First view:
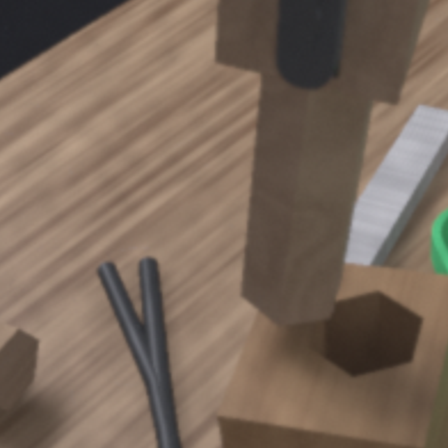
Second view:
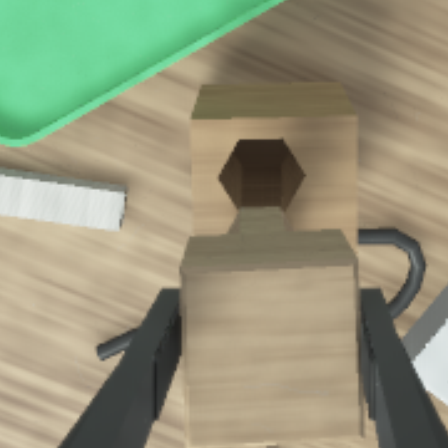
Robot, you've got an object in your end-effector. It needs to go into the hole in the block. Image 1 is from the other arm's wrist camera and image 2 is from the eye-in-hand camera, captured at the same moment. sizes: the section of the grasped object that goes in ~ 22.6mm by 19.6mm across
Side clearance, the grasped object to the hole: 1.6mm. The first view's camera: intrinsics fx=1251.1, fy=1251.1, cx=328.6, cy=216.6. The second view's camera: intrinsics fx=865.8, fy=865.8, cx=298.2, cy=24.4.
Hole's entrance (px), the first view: [366, 332]
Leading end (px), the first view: [291, 288]
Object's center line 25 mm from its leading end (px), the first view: [303, 204]
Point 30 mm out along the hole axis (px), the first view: [362, 229]
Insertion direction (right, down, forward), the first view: [0.05, 0.75, 0.66]
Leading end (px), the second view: [260, 241]
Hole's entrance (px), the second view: [261, 176]
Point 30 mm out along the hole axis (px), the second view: [262, 211]
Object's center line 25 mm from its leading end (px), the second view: [263, 261]
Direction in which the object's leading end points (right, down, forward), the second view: [-0.07, 0.04, 1.00]
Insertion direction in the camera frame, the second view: [-0.05, -0.13, 0.99]
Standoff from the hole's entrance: 9.9 mm
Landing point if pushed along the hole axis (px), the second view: [260, 229]
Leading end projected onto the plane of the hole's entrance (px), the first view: [294, 320]
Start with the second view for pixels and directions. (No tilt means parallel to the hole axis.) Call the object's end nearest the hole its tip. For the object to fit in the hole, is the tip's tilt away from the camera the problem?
Yes
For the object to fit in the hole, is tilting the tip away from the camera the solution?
No
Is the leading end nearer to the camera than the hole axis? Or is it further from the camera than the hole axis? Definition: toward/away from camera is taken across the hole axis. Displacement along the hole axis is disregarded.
Further
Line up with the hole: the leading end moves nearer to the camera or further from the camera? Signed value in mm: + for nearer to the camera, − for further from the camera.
16.2
